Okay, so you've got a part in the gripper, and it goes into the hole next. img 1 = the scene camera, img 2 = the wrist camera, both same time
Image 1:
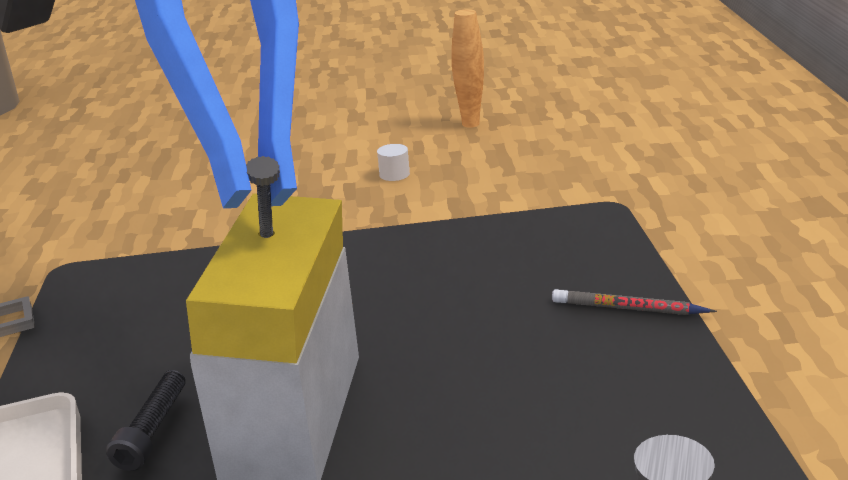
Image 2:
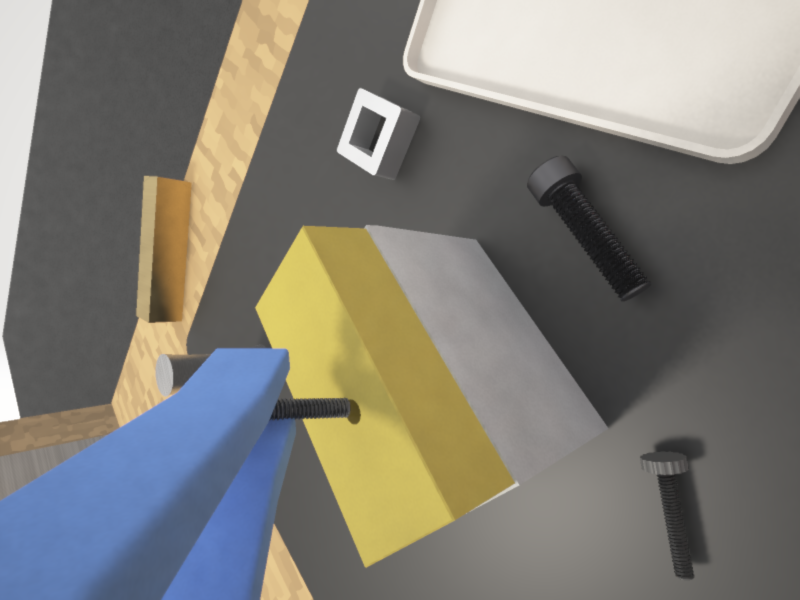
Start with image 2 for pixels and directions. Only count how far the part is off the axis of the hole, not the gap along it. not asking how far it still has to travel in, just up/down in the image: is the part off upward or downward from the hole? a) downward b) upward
b
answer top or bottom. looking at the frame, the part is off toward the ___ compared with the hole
top
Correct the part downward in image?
Yes
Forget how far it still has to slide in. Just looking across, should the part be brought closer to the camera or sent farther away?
closer
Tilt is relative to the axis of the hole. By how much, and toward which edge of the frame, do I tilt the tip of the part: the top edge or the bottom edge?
13° toward the top edge
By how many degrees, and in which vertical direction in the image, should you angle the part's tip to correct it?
13° up
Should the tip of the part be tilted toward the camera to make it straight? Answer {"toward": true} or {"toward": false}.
{"toward": false}
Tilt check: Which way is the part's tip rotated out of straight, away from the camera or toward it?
The tip is rotated 10° toward the camera.
